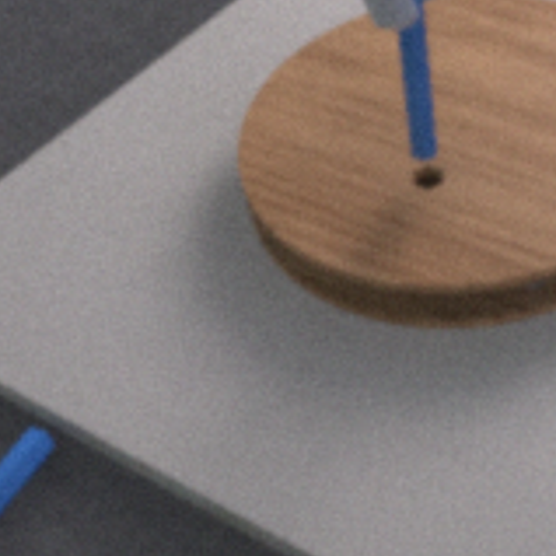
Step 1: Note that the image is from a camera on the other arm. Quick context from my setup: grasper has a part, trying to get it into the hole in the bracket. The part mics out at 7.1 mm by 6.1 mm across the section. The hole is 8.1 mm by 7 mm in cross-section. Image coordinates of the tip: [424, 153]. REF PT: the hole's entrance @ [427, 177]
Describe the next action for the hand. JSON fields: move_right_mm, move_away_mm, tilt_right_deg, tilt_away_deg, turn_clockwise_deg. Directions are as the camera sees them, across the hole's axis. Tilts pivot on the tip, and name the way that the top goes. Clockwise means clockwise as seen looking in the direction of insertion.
{"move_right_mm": -0.1, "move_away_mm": 0.0, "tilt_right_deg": -1, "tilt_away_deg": -1, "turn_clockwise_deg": 6}
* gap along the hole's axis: 7.6 mm
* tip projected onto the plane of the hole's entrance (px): [427, 177]
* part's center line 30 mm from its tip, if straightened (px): [411, 50]
